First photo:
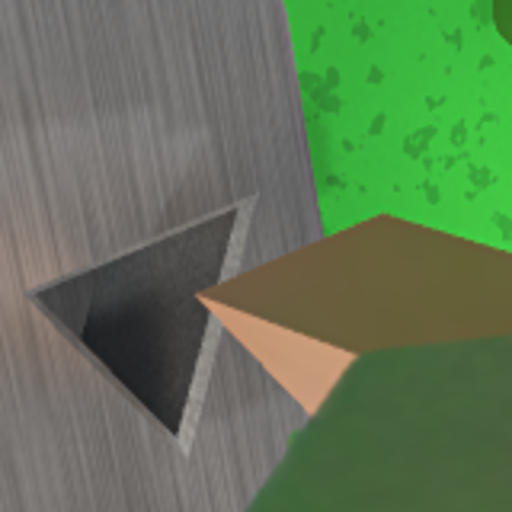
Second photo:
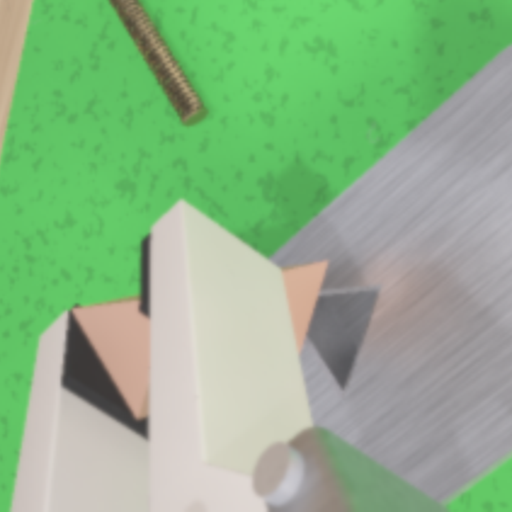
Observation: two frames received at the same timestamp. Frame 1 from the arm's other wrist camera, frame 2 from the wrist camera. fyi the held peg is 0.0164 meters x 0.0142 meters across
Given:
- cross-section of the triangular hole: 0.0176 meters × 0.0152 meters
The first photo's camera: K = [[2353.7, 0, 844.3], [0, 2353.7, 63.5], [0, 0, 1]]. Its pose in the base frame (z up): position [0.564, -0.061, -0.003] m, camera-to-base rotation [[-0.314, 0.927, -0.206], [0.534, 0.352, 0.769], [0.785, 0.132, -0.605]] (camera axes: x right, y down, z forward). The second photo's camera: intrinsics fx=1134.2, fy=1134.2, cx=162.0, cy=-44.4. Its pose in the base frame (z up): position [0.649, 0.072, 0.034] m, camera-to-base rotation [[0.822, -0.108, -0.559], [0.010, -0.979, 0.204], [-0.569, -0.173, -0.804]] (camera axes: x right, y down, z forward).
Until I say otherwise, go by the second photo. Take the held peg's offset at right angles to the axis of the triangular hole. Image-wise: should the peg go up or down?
Down

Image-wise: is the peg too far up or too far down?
Too far up

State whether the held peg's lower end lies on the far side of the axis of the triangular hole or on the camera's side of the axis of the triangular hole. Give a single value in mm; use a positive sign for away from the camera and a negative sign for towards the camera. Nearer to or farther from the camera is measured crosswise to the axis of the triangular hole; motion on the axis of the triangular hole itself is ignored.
2.3

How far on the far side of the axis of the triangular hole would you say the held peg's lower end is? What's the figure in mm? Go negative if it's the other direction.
2.3

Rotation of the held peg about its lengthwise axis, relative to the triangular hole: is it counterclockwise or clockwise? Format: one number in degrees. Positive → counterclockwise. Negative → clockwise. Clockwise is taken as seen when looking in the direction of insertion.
1

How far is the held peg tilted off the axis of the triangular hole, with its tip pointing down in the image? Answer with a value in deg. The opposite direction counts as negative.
-3

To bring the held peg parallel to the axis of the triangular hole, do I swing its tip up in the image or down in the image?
down

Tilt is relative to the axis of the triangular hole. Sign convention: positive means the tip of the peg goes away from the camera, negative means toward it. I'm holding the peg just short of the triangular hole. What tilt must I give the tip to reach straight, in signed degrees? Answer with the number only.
-2

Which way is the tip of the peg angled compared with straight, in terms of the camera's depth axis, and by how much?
Away from the camera, 2°
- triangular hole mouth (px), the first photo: (159, 315)
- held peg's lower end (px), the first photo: (302, 312)
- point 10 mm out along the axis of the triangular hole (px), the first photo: (246, 343)
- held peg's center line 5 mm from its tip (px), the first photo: (344, 327)
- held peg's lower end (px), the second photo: (287, 296)
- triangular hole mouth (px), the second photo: (331, 327)
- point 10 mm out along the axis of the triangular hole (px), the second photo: (303, 332)
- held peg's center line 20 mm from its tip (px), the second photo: (227, 313)
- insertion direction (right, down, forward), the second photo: [0.57, 0.17, 0.80]
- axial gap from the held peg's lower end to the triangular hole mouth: 8.5 mm
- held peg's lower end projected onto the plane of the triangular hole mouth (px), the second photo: (312, 293)
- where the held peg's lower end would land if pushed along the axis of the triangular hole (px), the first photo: (229, 289)

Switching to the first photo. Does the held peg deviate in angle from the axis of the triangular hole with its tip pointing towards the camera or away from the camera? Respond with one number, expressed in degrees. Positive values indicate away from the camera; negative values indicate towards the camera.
3
